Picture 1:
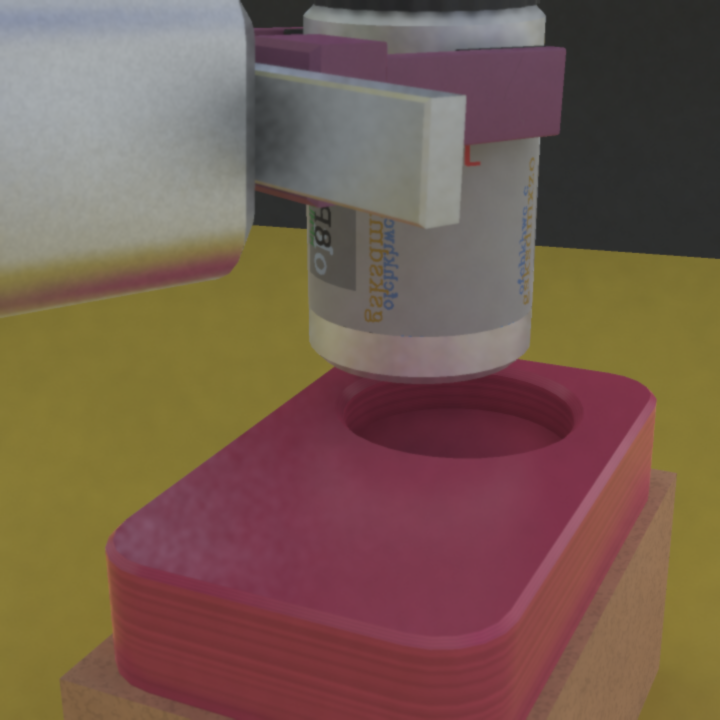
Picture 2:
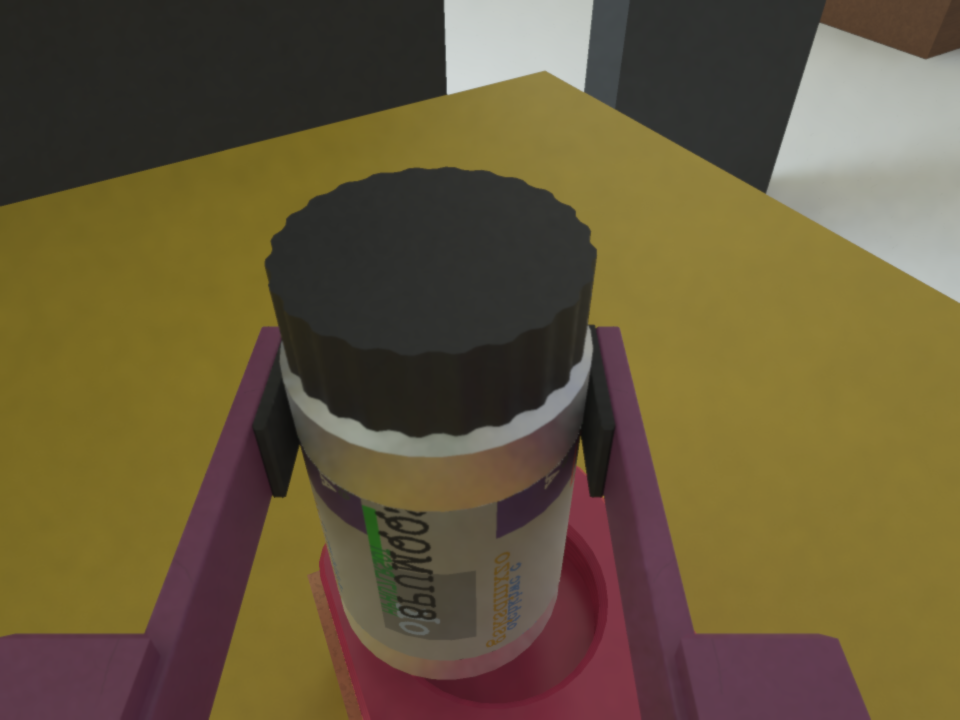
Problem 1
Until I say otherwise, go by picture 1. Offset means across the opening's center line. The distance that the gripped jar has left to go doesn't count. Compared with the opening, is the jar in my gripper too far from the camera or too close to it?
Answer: It's too far from the camera.
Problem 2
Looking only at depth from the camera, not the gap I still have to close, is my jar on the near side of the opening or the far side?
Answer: It's on the far side.
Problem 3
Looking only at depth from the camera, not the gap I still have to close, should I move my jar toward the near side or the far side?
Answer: Toward the near side.
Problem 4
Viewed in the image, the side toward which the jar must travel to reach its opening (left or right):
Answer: Right
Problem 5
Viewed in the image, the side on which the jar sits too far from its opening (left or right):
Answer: Left
